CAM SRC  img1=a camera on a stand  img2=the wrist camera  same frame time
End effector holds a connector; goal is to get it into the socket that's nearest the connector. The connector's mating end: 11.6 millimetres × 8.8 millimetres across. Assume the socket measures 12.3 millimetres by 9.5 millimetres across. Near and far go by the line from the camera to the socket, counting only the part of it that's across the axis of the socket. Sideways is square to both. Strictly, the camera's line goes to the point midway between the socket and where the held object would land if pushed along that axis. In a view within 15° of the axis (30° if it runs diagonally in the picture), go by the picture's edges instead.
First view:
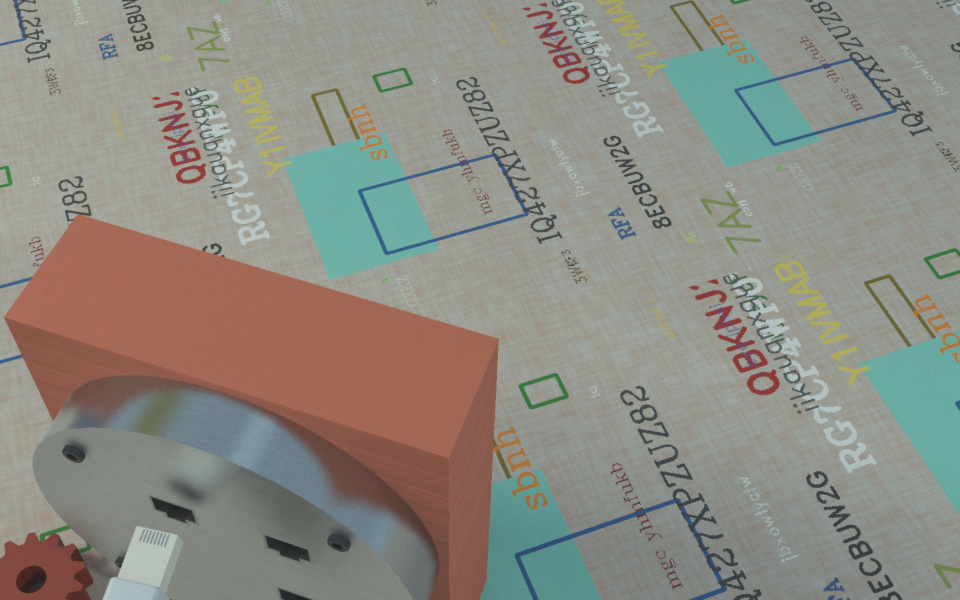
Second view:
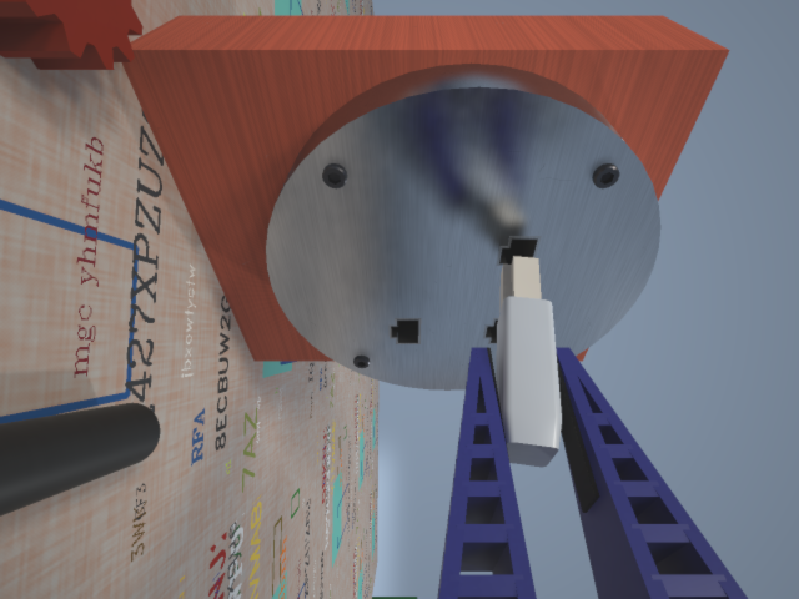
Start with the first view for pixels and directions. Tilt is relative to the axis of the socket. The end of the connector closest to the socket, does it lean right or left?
It leans left.

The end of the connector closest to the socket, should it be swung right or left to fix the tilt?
It should be swung right.

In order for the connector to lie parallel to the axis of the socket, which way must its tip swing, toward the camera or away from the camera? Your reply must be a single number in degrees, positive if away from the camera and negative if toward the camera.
5

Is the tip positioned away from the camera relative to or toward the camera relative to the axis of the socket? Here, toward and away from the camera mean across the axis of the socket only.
away

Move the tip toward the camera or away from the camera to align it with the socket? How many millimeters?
toward, 1.2 mm

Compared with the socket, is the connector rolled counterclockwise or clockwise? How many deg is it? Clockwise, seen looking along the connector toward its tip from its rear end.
0°
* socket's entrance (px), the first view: (173, 509)
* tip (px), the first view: (160, 534)
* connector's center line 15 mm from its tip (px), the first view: (140, 587)
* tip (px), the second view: (521, 271)
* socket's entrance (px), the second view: (520, 256)
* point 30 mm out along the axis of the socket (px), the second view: (543, 334)
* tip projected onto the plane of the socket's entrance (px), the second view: (517, 255)
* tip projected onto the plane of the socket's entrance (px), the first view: (172, 511)

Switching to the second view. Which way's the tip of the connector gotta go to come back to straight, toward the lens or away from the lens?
Away
